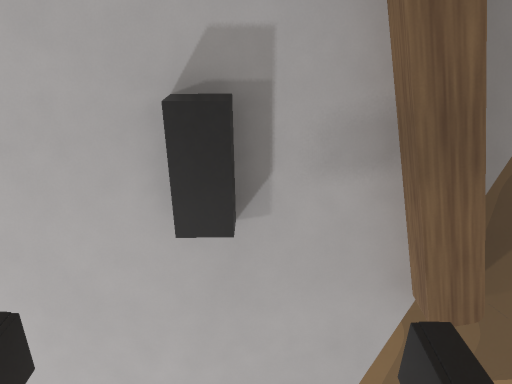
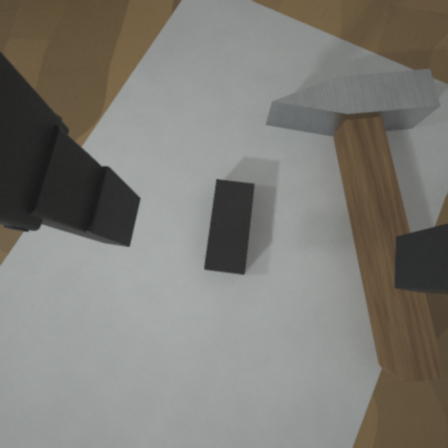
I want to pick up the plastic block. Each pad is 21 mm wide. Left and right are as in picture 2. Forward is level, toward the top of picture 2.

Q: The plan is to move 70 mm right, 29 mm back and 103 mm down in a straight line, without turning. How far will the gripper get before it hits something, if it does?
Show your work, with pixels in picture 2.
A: Path of the gripper's tip: [263, 241] to [337, 299]
Height above the table: 96 mm to -7 mm
After 91 mm, a finger hits the hammer at [408, 318].
Answer: About 91 mm
